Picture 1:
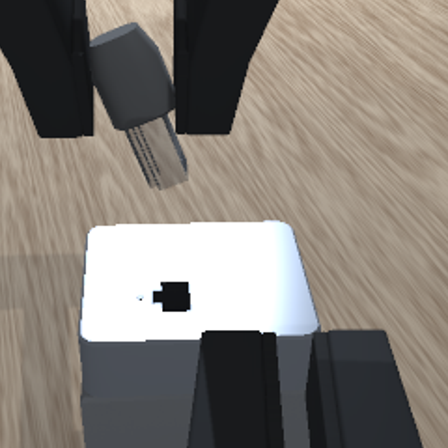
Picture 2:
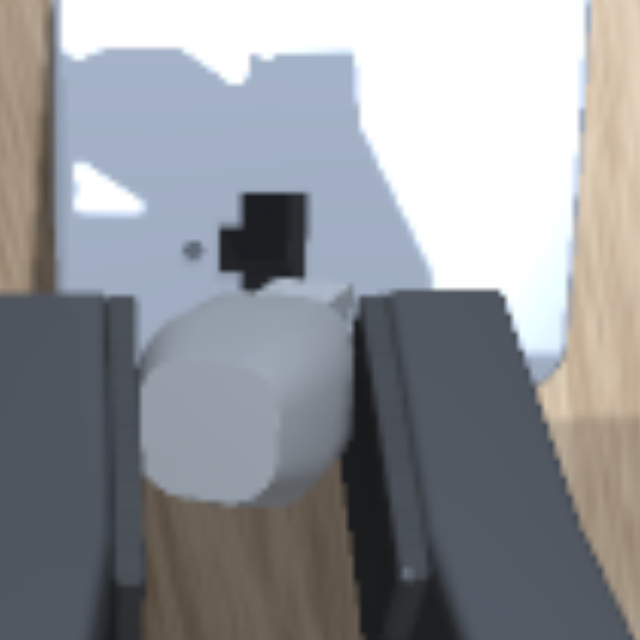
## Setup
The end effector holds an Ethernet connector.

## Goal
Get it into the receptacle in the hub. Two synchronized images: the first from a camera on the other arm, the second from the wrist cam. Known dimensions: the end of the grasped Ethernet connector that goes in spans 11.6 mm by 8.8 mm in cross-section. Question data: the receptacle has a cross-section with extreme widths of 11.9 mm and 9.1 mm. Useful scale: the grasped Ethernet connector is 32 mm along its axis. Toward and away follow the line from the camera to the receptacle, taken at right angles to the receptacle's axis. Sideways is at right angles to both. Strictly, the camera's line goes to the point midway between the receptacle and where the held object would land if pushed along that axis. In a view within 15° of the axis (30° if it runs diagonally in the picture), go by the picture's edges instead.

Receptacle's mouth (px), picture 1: (175, 296)
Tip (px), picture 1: (173, 176)
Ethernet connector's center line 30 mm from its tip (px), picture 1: (117, 45)
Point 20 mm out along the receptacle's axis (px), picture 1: (174, 225)
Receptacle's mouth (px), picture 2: (273, 248)
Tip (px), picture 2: (313, 345)
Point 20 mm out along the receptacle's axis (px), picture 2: (296, 308)
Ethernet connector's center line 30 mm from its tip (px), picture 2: (216, 423)
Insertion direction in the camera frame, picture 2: [0.00, -0.28, 0.96]
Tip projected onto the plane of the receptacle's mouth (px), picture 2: (273, 242)
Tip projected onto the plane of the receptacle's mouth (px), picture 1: (175, 294)

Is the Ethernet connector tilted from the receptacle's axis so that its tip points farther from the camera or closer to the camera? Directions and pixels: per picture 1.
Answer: Closer

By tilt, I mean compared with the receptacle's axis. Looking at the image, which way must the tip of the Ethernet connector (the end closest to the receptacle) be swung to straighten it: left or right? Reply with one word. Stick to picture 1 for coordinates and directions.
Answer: left

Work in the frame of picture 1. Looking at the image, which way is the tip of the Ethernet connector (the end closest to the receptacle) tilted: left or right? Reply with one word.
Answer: right
